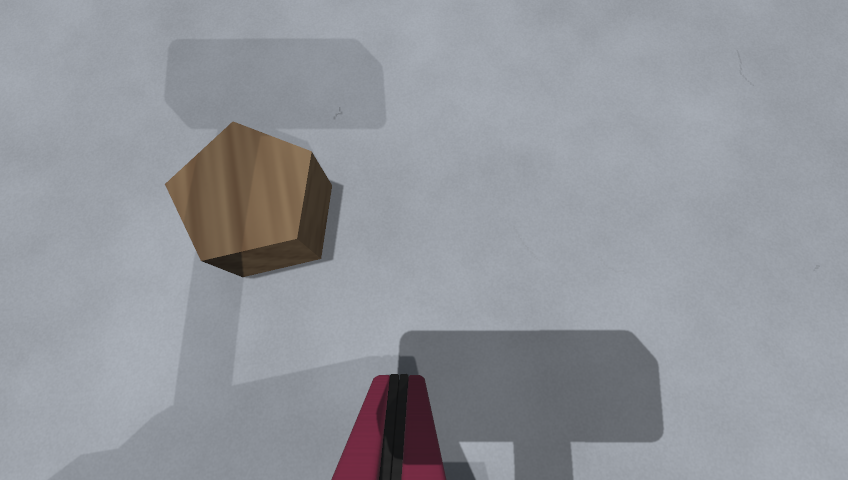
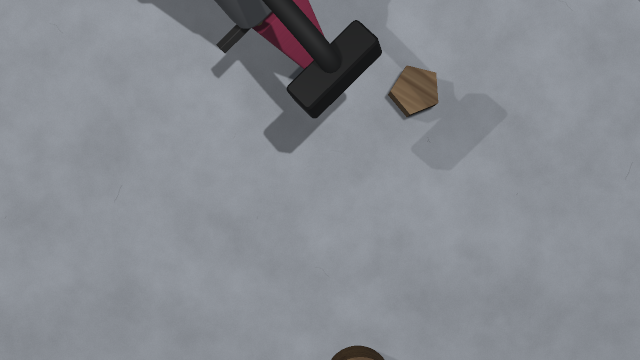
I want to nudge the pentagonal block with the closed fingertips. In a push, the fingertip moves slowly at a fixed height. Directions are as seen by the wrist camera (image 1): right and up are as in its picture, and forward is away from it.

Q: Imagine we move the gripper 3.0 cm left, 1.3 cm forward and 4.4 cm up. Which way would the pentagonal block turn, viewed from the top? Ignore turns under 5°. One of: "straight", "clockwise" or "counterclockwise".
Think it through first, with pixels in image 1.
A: The push goes from (400, 383) to (302, 223).
In image 1, it goes mostly up.
The center of mass is at (259, 204). Projected to the push's height, it's at (269, 213).
The push's line passes right of the center of mass.
Pushing up, right of the center of mass, turns it counterclockwise.
Answer: counterclockwise
